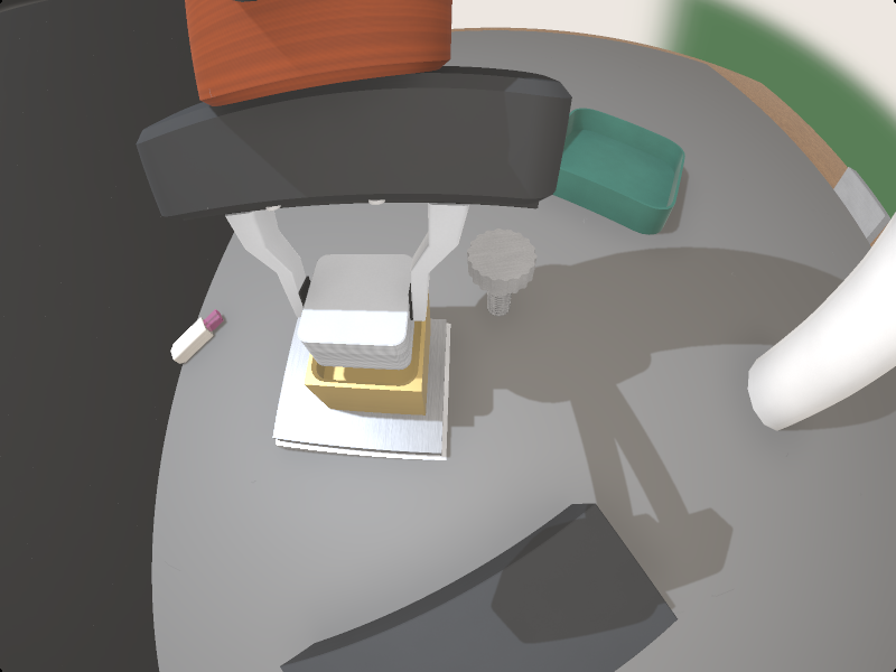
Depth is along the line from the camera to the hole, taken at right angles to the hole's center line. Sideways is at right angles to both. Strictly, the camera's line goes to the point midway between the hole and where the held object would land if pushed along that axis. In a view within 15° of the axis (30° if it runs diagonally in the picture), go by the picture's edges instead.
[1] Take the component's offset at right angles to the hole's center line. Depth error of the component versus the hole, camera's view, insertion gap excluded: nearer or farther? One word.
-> farther

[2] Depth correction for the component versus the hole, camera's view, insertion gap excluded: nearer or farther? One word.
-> nearer

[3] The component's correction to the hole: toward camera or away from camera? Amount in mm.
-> Toward camera, 2.3 mm.

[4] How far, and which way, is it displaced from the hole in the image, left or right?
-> 1.4 mm right

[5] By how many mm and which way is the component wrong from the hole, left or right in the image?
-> 1.4 mm right

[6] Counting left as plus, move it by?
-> 1.4 mm
